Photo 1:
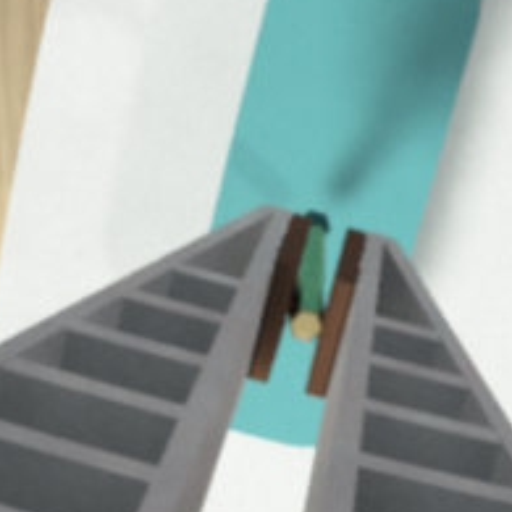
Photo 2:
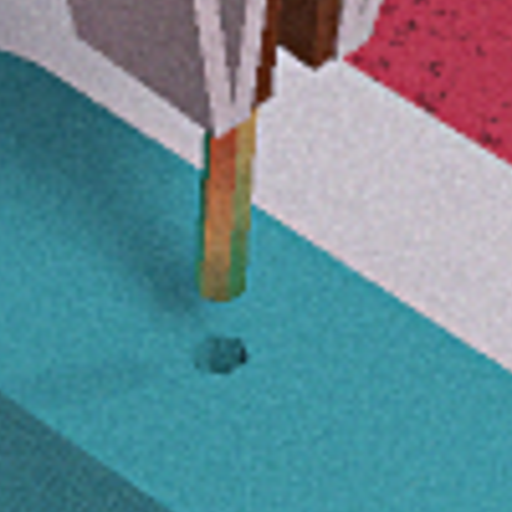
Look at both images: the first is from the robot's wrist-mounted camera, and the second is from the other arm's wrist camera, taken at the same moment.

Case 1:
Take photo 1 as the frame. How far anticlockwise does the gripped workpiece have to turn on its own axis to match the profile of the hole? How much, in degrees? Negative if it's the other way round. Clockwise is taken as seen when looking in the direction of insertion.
0
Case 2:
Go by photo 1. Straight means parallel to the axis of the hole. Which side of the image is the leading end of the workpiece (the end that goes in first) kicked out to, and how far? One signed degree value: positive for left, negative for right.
4°
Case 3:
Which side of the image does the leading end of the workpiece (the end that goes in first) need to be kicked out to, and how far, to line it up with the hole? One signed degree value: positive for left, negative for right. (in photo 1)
-4°
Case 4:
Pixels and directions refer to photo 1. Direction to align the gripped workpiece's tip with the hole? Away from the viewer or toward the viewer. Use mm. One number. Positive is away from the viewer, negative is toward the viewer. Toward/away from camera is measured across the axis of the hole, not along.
0
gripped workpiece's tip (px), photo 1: (312, 237)
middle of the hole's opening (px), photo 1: (314, 225)
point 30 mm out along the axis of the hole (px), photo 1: (290, 298)
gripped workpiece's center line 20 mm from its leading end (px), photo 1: (308, 289)
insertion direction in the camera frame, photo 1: [-0.02, -0.25, 0.97]
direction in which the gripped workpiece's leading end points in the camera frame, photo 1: [-0.09, -0.26, 0.96]
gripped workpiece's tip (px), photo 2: (219, 289)
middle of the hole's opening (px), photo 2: (218, 354)
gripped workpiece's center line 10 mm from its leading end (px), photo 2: (227, 172)
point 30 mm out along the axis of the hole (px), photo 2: (219, 10)
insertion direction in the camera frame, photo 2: [-0.04, 0.76, 0.65]
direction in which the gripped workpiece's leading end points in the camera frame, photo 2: [-0.09, 0.79, 0.61]
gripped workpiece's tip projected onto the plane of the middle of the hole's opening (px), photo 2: (219, 353)
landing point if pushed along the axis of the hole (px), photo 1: (316, 225)
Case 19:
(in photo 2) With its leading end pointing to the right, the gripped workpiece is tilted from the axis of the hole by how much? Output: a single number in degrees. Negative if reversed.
-3
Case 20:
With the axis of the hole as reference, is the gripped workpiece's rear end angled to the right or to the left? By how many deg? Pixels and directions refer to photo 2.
3° right
